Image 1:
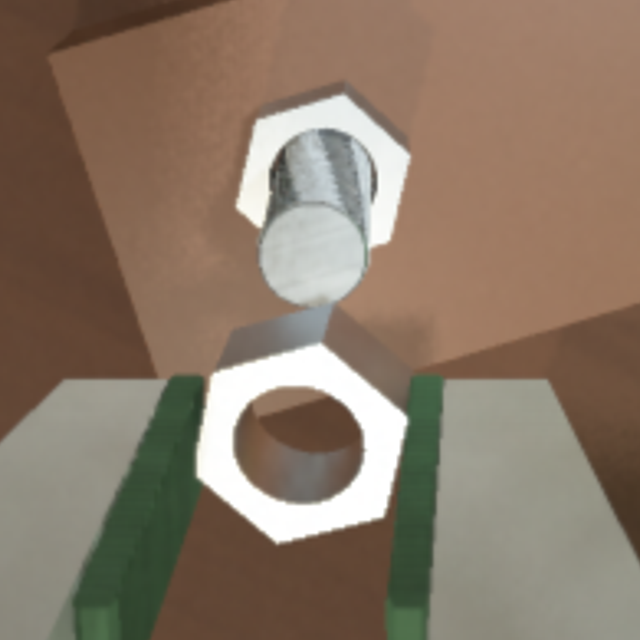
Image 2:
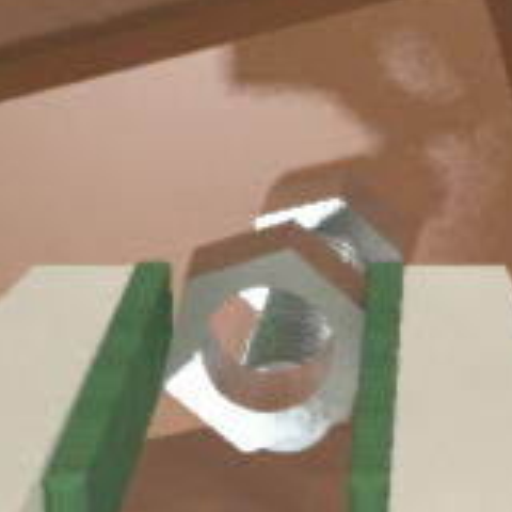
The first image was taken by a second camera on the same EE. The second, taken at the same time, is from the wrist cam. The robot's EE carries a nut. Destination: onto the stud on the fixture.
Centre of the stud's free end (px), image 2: (281, 408)
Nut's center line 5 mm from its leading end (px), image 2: (268, 340)

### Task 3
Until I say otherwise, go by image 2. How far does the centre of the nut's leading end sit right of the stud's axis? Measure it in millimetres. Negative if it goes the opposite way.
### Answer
-2.7

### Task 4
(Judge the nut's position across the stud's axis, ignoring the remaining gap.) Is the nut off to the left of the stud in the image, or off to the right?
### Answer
It's off to the left.
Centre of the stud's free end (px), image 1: (312, 256)
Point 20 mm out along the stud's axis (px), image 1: (298, 354)

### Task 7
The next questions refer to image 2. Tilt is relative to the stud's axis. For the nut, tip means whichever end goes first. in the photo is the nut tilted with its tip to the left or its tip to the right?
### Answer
left

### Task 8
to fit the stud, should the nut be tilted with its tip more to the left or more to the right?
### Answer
right
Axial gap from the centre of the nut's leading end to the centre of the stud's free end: 2.4 mm

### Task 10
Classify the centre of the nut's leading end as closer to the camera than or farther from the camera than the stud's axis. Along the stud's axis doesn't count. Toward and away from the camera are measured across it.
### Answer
Closer

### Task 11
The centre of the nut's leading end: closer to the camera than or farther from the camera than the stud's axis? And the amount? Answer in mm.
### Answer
Closer, 8.9 mm
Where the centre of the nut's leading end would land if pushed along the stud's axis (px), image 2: (277, 296)
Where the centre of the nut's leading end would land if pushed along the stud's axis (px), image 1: (315, 383)
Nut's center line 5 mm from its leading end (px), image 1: (303, 431)

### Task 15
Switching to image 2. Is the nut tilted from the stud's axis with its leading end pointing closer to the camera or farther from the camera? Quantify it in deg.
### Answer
Farther, 8 degrees

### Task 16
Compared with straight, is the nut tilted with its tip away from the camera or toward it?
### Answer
It's tilted with its tip away from the camera.
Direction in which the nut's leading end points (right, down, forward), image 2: [-0.05, -0.17, 0.98]
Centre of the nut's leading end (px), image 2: (272, 312)
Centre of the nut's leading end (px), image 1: (314, 395)
